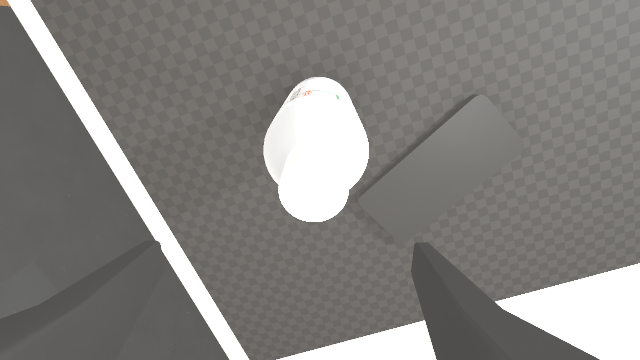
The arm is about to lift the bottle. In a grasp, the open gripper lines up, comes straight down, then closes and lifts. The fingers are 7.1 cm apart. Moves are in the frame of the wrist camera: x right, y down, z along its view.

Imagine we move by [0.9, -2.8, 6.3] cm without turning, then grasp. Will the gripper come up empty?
No.

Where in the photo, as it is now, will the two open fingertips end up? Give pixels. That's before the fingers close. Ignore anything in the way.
[243, 167] and [396, 167]
